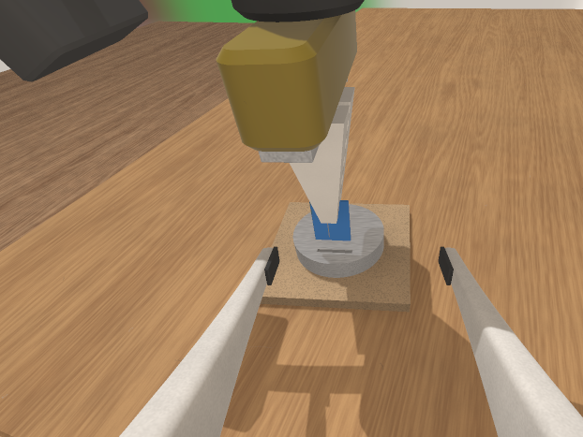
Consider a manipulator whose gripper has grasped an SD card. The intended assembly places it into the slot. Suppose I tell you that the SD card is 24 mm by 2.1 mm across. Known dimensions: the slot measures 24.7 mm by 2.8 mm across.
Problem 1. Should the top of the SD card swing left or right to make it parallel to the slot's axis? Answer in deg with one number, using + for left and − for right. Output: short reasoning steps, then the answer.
Leading end at (333, 239)
10 mm back along its center line: (332, 228)
If it were straight, that would be at (331, 228)
The difference has a component of 0.2 px right
At about 1.53 px/mm, that's 0.2 / 1.53 = 0.1 mm
Its top leans asin(0.1 / 10) = 1° that way, so its leading end points left
Final answer: 1
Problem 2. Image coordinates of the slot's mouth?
(334, 250)
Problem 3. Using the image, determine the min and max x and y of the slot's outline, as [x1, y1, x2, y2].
[317, 248, 352, 252]
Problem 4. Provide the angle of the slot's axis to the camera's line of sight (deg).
46°
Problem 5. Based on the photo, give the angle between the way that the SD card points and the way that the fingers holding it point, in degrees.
1°
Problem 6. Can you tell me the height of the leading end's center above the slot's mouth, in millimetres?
11.6 mm
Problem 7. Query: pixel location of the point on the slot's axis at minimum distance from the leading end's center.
(333, 238)
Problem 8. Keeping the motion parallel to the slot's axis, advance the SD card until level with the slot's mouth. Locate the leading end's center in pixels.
(334, 251)
